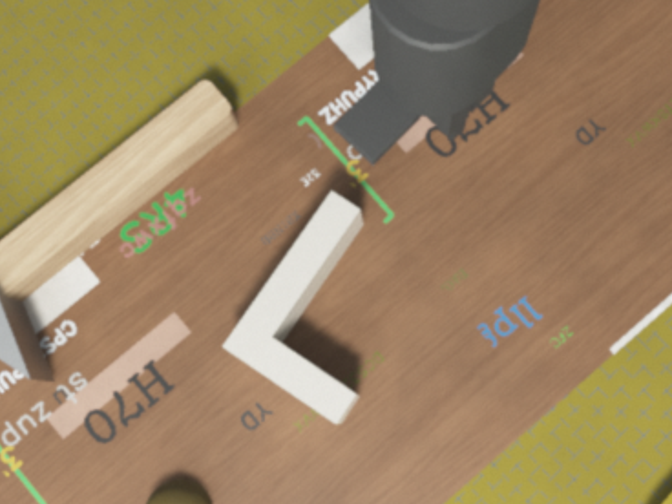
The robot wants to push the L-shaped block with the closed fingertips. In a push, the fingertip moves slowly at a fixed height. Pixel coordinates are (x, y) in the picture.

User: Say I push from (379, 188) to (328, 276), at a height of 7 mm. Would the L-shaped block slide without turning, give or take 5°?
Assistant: Yes
